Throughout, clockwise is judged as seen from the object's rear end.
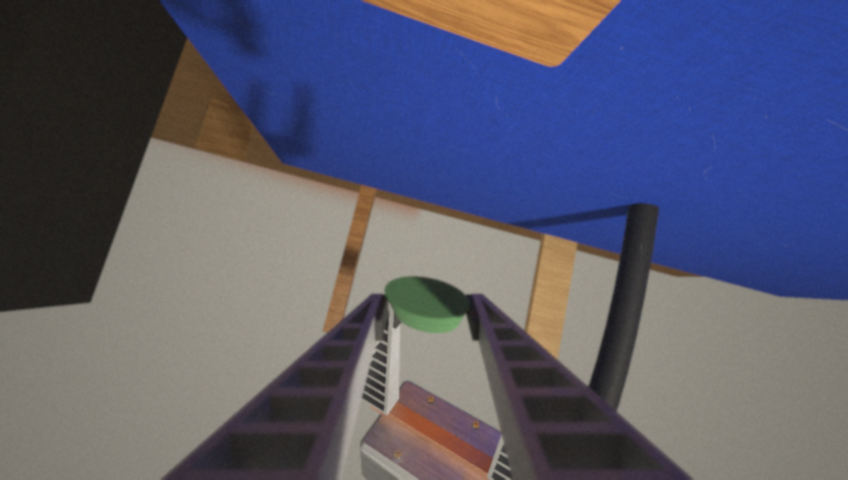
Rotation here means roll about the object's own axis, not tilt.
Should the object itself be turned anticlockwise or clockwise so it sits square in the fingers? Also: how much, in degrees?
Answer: anticlockwise, 12°
